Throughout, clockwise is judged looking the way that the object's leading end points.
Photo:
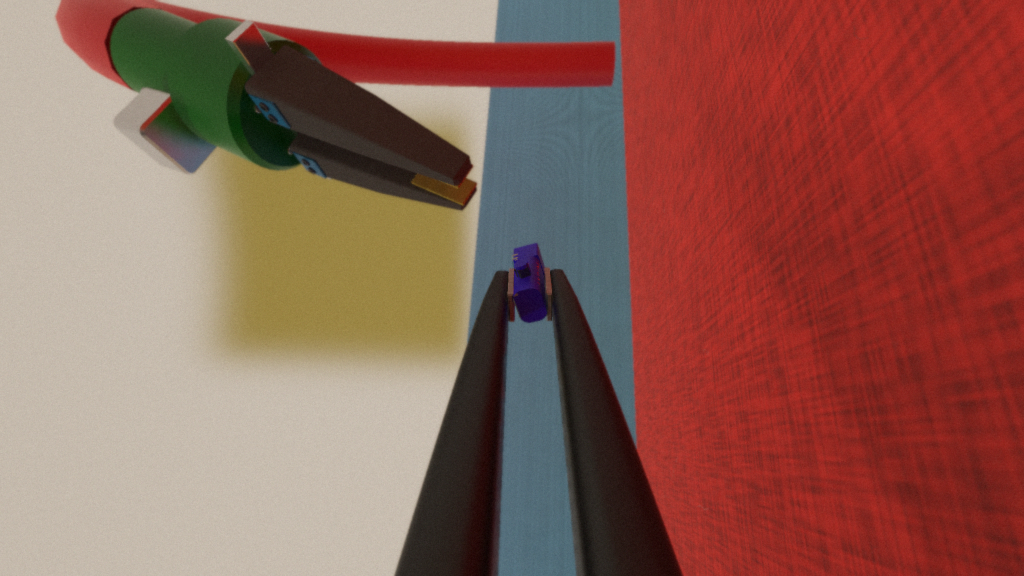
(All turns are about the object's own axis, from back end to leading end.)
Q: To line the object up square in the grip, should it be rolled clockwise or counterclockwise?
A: clockwise

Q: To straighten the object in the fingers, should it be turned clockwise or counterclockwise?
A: clockwise
